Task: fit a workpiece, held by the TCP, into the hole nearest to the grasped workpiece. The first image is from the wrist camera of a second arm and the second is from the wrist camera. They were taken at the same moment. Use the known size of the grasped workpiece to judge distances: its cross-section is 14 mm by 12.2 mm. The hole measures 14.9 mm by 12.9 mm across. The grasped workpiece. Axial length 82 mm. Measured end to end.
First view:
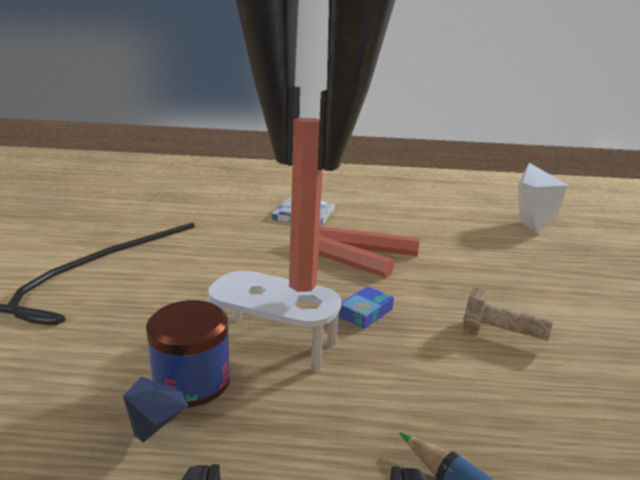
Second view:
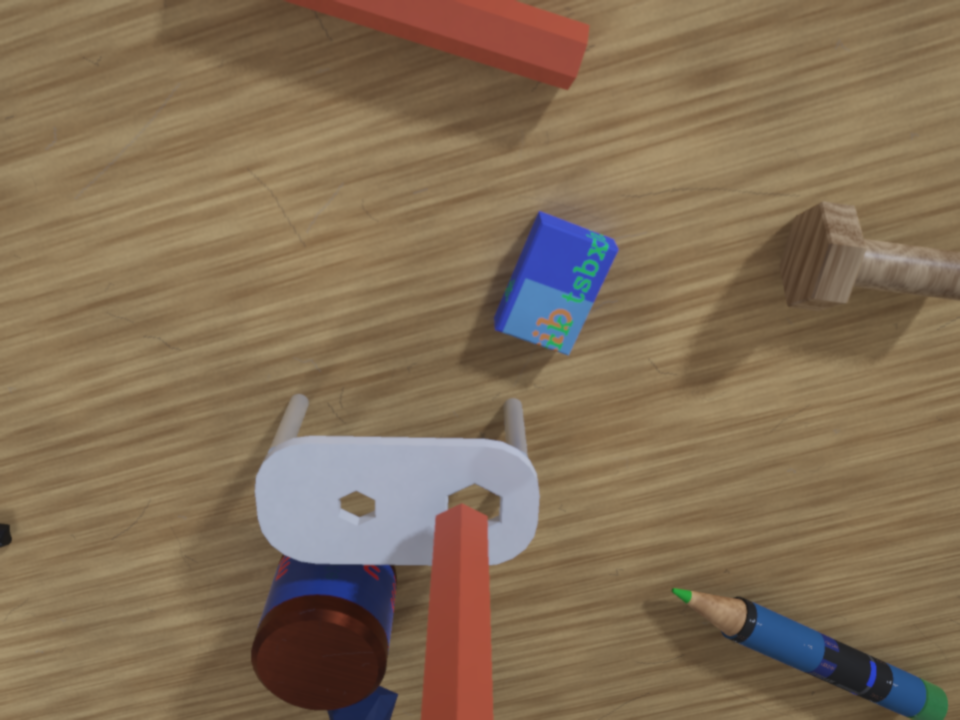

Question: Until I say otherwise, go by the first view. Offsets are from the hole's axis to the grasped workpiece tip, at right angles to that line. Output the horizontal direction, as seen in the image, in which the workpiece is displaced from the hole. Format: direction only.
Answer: left
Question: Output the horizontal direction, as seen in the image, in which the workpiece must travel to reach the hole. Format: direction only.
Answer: right
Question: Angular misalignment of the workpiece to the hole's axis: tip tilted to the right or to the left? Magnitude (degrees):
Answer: Left, 1 degree
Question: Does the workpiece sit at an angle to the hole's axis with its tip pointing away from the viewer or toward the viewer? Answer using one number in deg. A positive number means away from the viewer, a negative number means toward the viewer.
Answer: -2
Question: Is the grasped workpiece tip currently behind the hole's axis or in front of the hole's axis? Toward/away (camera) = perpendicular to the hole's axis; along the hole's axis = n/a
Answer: Behind
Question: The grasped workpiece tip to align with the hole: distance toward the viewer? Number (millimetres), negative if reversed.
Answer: 2
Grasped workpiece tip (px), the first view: [302, 286]
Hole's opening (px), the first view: [307, 301]
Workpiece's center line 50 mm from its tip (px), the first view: [306, 189]
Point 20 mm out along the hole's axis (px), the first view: [308, 266]
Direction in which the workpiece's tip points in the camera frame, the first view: [-0.05, 0.93, 0.37]
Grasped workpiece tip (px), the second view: [461, 528]
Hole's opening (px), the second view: [473, 510]
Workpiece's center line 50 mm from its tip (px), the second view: [457, 691]
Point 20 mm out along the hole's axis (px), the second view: [474, 563]
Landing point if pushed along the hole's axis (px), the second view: [461, 508]
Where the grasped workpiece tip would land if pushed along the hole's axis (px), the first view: [302, 300]
